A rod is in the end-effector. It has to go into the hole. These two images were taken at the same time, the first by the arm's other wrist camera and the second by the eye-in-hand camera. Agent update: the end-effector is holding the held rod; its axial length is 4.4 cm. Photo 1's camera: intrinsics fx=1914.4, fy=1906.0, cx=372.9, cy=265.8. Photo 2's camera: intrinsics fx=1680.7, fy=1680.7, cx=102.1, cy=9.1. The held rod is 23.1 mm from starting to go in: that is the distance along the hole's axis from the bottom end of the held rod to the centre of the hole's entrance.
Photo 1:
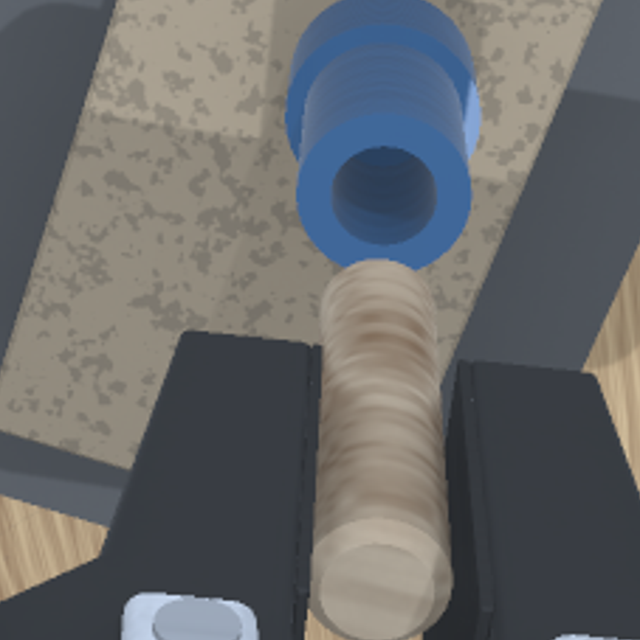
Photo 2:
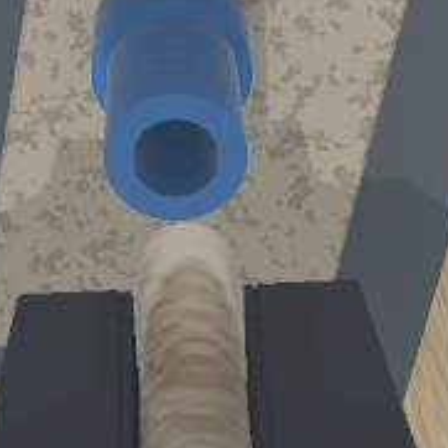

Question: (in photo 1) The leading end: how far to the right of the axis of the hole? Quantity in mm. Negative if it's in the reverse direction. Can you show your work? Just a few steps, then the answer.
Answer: Leading end at (377, 305), hole at (384, 196)
Gap along the axis ≈ 23.1 mm
Pushed straight in, it lands at (377, 204)
Its miss has a component of 6.9 px left
Scale that way ≈ 10.43 px/mm
Offset = 6.9 / 10.43 = 0.7 mm
Answer: -0.7
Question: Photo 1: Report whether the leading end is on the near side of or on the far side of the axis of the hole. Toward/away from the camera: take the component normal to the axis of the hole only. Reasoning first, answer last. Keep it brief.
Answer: Photo 1: leading end at (377, 305), hole at (384, 196)
Photo 2: leading end at (185, 257), hole at (175, 158)
Let g be the gap along the axis, d the offset away from photo 1's camera, and s the offset to the right in photo 1
s ≈ -0.7 mm
In photo 1 it looks 9.3 mm out along the axis: 0.37 g + 0.93 d = 9.3
In photo 2 it looks 10.3 mm out along the axis: 0.48 g - 0.87 d + 0.12 s = 10.3
Solving: g = 23.1 mm, d = 0.8 mm
Answer: far side
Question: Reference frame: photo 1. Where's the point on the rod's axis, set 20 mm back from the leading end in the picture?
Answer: (377, 417)
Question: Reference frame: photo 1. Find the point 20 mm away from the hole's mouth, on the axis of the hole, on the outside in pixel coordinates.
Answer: (385, 281)
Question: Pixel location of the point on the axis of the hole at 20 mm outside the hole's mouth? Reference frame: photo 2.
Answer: (179, 249)
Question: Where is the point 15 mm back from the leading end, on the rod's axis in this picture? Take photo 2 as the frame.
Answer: (189, 341)
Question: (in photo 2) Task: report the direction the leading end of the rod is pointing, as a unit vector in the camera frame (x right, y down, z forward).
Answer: [0.02, -0.40, 0.92]
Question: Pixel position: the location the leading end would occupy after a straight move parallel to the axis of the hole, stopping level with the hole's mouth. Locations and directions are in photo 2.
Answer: (179, 150)
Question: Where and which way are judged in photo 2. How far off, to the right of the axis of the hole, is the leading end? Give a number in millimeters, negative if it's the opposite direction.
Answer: 0.5
